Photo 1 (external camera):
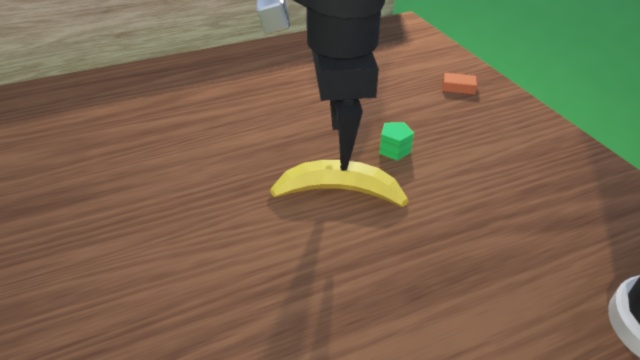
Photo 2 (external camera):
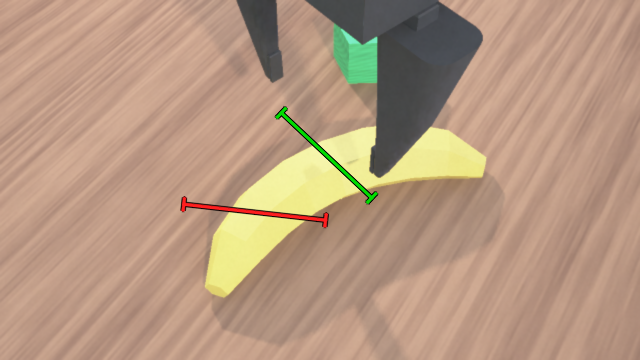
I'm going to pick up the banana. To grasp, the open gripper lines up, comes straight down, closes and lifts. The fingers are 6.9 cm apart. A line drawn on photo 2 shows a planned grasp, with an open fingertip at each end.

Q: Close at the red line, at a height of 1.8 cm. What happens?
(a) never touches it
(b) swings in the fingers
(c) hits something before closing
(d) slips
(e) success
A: d
